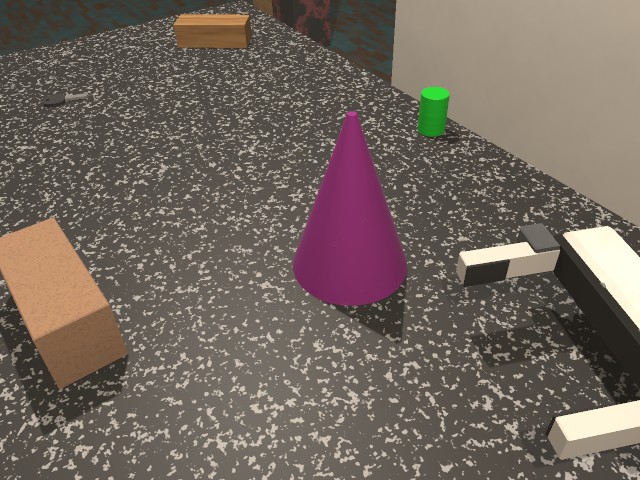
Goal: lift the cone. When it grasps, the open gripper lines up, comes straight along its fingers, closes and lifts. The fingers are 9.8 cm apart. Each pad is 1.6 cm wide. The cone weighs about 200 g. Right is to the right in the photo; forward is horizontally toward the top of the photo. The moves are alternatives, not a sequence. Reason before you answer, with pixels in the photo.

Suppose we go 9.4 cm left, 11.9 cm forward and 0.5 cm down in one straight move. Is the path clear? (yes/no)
Path of the gripper's tip: (502, 341) to (321, 212)
Height above the table: 4.4 cm to 3.9 cm
After 5.5 cm, a finger hits the cone at (393, 230).
Answer: no

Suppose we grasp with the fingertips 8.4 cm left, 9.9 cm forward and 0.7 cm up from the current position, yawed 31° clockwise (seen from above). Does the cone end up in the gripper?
Open fingertips: (310, 265) and (358, 174)
Their height above the table: 5.1 cm
Way in: clear.
The fingers overlap it by 3.2 cm from their tips.
Width at the pads: 5.3 cm
Once gripped, the pads press on it about 20° from head-on.
Weight: about 200 g
Center of mass: (350, 229)
The pads can hold that.
Answer: Yes
